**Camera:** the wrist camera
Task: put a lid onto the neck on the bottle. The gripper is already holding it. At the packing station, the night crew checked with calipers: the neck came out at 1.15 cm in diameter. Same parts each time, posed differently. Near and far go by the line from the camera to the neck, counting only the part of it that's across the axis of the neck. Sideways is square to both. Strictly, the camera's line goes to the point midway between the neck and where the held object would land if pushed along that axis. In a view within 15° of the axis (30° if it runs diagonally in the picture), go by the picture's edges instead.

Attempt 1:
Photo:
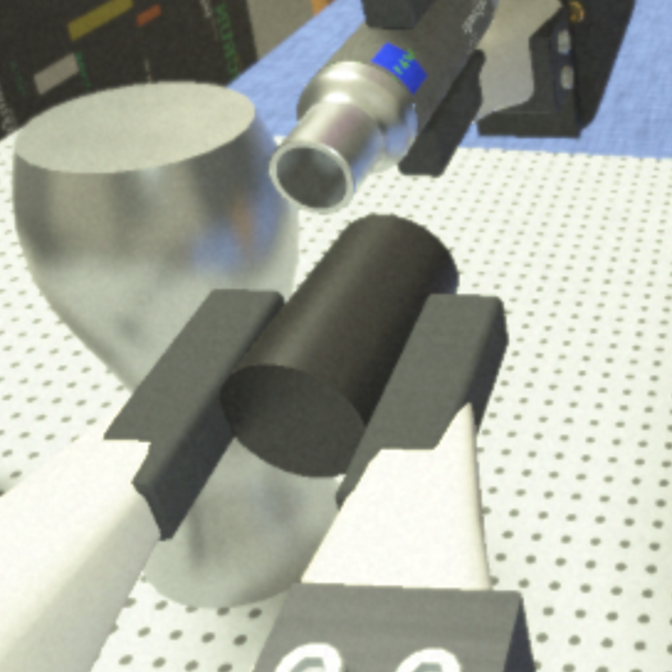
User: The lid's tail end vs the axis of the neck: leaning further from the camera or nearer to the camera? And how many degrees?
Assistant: 2 deg further
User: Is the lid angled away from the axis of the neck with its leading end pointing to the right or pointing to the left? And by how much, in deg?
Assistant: 3 deg right
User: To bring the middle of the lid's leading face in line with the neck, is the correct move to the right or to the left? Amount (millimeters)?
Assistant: 14.9 mm left

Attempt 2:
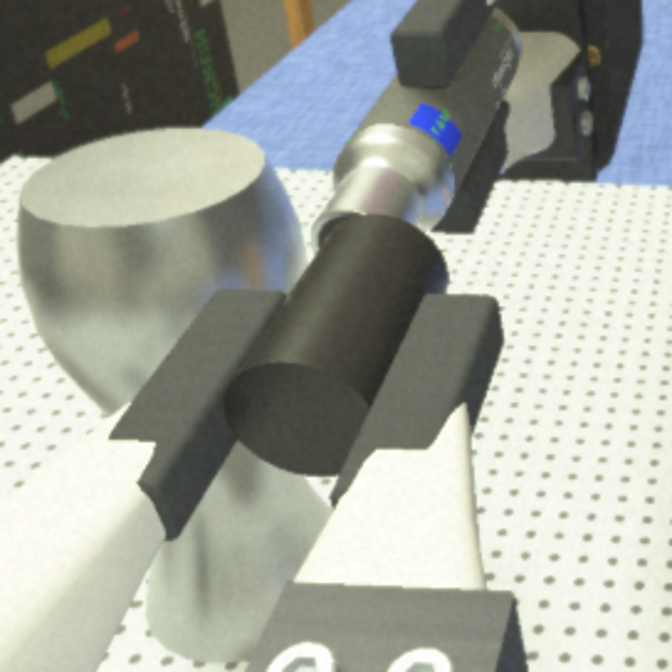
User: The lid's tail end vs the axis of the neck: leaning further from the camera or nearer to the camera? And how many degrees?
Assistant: 0 deg
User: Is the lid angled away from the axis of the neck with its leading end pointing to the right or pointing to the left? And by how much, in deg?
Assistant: 0 deg
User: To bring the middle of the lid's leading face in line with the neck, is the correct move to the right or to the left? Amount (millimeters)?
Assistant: 4.7 mm left

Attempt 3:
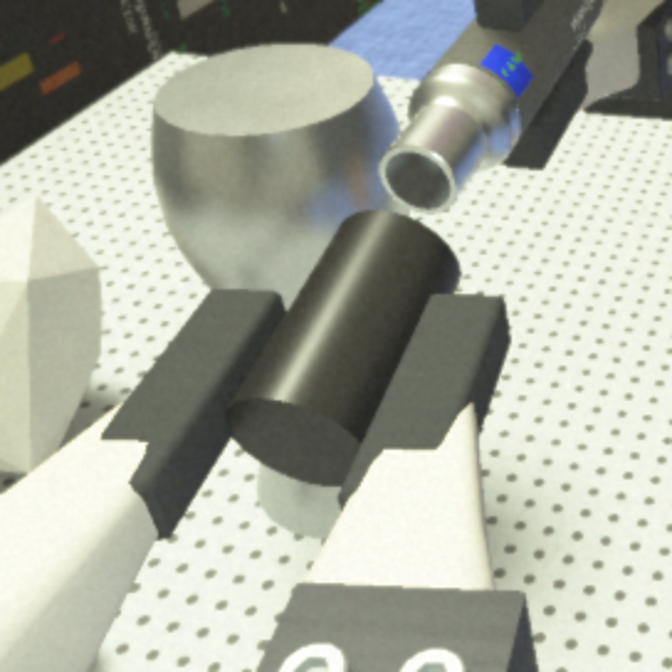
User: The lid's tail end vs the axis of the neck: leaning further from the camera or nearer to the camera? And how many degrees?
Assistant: 6 deg further
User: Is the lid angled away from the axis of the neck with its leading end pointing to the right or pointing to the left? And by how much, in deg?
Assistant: 5 deg left
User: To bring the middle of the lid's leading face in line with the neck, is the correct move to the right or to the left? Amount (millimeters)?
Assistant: 3.8 mm left

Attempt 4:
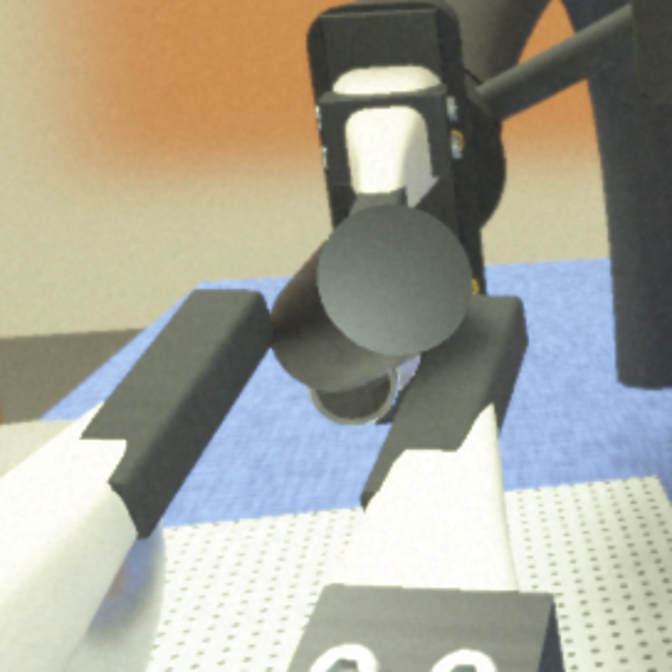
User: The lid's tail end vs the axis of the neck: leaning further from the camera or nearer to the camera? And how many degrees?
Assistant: 33 deg nearer
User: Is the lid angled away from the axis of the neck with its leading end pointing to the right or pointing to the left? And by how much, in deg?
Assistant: 10 deg left
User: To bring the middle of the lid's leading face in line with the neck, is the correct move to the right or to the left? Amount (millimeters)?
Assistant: 4.3 mm right

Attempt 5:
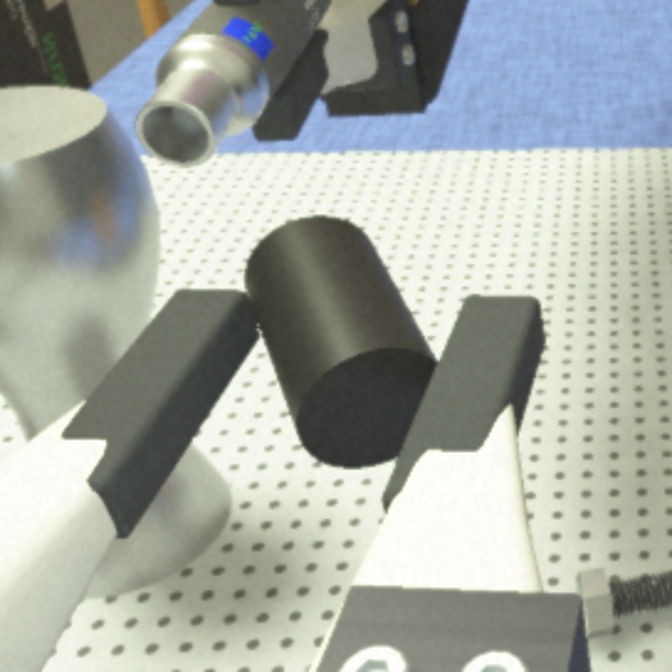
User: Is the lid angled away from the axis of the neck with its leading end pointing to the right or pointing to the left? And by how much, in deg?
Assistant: 22 deg left
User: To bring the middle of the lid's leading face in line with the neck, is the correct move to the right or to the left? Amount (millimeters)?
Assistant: 23.5 mm left
